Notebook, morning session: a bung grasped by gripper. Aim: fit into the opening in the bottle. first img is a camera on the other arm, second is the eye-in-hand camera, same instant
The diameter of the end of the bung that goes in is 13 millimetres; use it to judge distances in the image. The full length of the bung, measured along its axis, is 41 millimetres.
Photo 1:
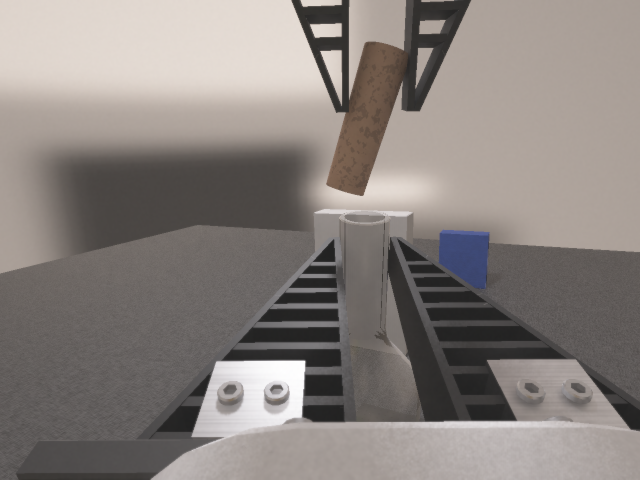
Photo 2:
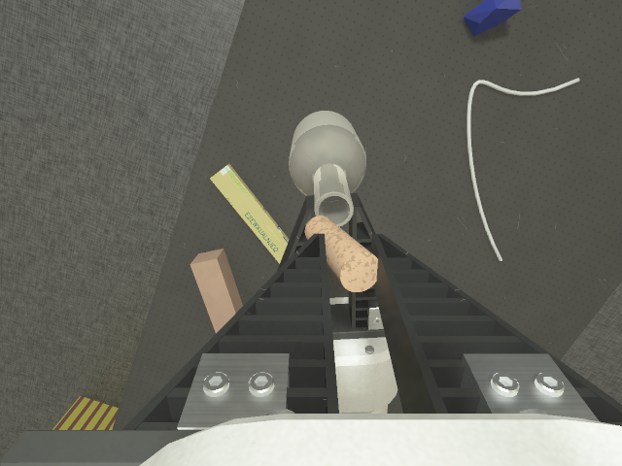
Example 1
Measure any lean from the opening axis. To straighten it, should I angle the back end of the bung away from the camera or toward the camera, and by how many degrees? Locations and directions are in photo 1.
Toward the camera, 7 degrees
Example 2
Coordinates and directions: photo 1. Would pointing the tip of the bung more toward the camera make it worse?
Yes
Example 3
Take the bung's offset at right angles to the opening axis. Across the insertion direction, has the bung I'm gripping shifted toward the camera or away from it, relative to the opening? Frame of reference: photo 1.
It has shifted toward the camera.
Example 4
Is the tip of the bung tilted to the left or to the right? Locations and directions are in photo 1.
The tip is tilted to the left.
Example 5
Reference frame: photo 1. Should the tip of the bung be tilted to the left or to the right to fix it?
The tip should be tilted to the right.
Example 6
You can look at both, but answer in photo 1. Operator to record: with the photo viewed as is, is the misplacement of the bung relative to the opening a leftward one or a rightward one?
Leftward
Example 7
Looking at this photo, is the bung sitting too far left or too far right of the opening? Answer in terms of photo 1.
It's sitting too far left.
